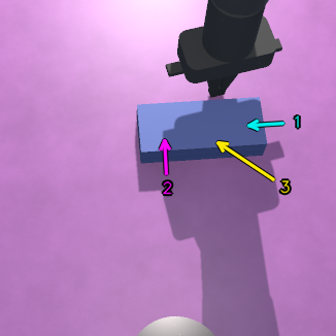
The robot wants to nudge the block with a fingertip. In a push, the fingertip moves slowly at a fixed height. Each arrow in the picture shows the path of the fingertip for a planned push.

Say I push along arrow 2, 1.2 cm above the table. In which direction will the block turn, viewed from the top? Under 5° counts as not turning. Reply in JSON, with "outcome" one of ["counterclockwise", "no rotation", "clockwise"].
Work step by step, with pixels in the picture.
The push goes from [166, 173] to [164, 140].
In the picture, it goes mostly up.
The center of mass is at [200, 130].
The push's line passes left of the center of mass.
Pushing up, left of the center of mass, turns it clockwise.
Answer: {"outcome": "clockwise"}
